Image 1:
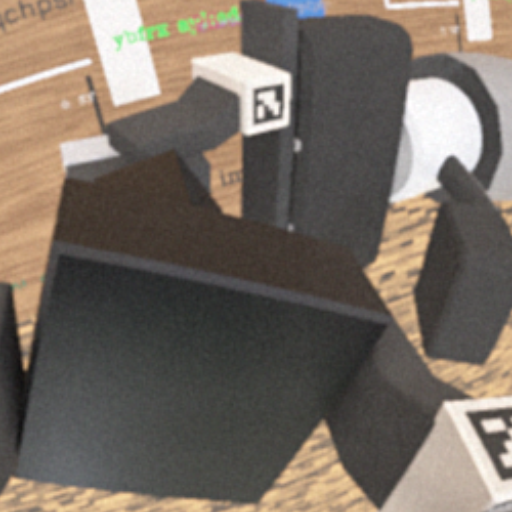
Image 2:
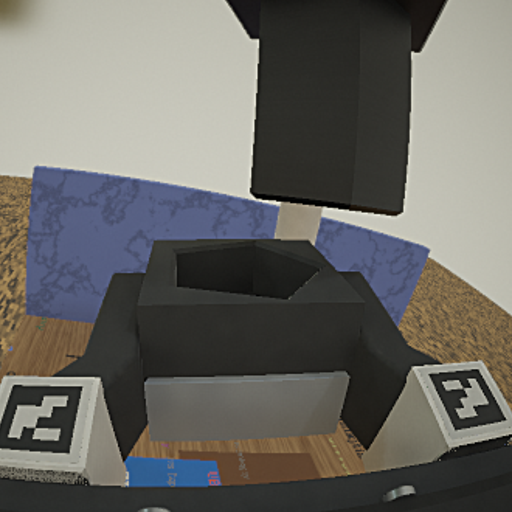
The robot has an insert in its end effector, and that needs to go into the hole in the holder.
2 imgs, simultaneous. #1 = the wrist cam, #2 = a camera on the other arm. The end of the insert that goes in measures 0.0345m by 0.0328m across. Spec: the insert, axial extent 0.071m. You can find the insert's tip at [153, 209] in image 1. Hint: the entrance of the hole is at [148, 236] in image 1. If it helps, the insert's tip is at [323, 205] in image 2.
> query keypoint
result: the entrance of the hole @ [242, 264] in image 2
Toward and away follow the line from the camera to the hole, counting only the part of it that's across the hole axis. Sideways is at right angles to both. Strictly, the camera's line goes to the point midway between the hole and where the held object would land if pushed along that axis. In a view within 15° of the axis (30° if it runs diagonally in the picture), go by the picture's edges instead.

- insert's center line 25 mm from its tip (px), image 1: [161, 259]
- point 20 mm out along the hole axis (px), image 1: [164, 275]
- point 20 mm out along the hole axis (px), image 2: [244, 175]
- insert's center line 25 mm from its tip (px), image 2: [330, 97]
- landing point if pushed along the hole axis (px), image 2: [317, 264]
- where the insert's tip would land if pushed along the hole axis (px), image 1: [141, 185]
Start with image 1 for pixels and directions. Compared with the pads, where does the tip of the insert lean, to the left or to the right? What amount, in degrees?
0°
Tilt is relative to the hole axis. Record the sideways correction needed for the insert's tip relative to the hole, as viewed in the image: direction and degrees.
Left, 8°
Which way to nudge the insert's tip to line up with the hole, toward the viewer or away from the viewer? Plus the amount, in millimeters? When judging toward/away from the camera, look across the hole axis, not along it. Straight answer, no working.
17 mm away
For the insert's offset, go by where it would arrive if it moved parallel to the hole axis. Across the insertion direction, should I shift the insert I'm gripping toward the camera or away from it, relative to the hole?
I should shift it away from the camera.
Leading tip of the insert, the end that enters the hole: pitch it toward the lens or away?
Toward the lens
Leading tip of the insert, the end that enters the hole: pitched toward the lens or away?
Away
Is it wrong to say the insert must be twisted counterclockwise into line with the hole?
No
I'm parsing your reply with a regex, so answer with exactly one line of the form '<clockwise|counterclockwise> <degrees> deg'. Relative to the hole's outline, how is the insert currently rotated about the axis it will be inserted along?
clockwise 21 deg
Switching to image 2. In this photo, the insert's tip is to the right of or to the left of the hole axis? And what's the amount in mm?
17 mm right
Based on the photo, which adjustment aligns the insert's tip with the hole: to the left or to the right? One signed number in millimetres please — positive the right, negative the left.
-17
